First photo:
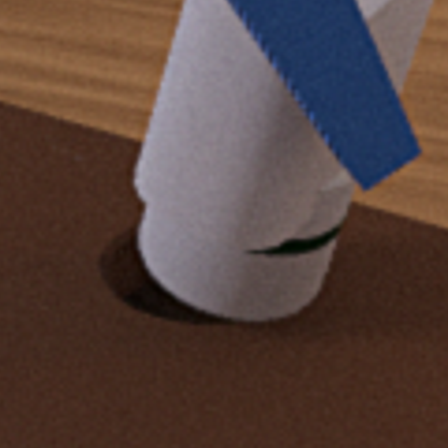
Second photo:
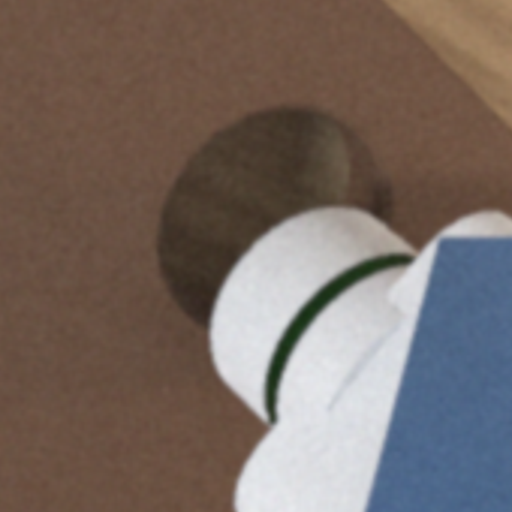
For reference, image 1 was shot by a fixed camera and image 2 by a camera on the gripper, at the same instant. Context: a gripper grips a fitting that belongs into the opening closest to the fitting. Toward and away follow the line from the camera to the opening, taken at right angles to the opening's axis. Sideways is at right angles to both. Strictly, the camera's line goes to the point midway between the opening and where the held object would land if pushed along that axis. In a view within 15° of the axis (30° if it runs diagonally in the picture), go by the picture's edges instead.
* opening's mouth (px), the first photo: [207, 266]
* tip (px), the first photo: [229, 262]
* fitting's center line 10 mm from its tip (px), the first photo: [255, 182]
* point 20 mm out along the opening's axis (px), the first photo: [212, 89]
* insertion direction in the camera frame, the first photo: [-0.08, 0.84, 0.54]
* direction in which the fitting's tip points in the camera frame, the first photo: [-0.30, 0.76, 0.58]
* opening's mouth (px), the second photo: [279, 224]
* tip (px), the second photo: [300, 299]
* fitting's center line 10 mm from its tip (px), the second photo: [370, 362]
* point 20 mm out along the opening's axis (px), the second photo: [385, 325]
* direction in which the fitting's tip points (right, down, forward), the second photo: [-0.63, -0.48, 0.61]
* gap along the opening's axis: 4 mm
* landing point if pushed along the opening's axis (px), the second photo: [282, 281]
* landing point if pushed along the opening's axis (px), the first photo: [228, 294]
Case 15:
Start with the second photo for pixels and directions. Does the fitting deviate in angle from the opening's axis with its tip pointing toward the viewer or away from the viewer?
toward
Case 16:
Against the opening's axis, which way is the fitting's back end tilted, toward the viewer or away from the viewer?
away
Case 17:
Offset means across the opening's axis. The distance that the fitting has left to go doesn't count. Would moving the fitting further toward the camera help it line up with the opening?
Yes
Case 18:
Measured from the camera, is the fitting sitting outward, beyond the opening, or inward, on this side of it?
Outward
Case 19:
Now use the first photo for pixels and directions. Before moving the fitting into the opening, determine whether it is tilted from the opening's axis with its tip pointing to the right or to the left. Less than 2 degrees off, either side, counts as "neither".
left
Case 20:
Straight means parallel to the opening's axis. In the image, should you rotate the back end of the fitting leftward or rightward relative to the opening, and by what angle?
Leftward, 13°
